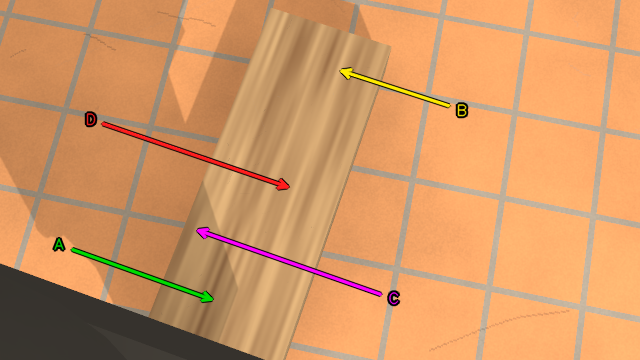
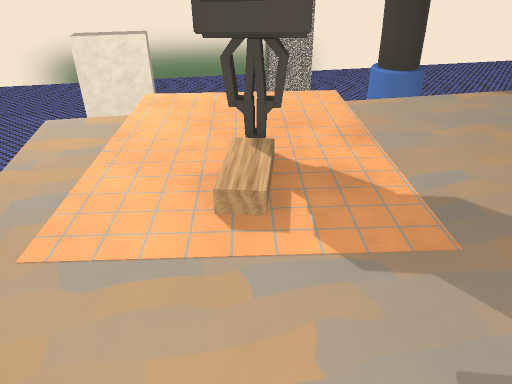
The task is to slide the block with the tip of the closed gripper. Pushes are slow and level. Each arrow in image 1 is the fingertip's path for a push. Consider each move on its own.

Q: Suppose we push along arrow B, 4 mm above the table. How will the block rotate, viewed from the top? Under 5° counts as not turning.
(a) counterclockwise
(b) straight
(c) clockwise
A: a

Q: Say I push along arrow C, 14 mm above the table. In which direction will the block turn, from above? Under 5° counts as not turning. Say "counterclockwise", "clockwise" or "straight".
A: clockwise
